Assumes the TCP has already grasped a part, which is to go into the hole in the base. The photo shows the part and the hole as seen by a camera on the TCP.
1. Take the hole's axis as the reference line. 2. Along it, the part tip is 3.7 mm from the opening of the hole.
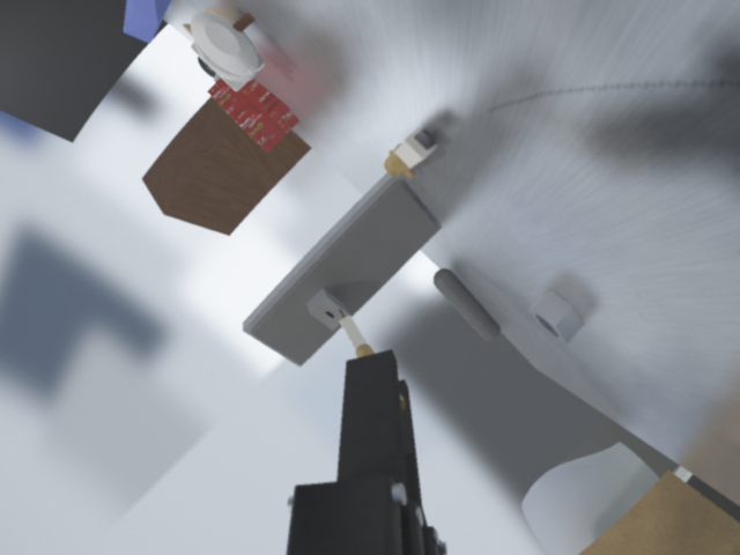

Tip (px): (341, 312)
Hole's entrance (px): (330, 314)
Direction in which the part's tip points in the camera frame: [-0.38, -0.44, 0.81]
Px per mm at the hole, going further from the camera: 1.9
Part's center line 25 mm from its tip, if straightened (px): (358, 345)
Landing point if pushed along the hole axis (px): (339, 307)
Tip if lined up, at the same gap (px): (332, 318)
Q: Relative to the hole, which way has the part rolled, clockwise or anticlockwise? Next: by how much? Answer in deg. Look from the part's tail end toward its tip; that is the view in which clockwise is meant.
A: Can't tell exactly from this view: probably between 43° clockwise and 11° clockwise. I'd look again from closer, or from another side.
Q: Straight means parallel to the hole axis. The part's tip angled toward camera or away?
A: toward
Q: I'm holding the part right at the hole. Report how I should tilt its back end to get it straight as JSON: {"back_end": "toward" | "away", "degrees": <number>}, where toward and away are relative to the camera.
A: {"back_end": "toward", "degrees": 4}
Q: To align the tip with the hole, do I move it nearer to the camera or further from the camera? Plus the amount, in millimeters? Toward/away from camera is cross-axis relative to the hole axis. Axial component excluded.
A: Further, 1 mm
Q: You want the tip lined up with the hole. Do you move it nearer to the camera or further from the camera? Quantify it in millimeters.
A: Further, 1 mm
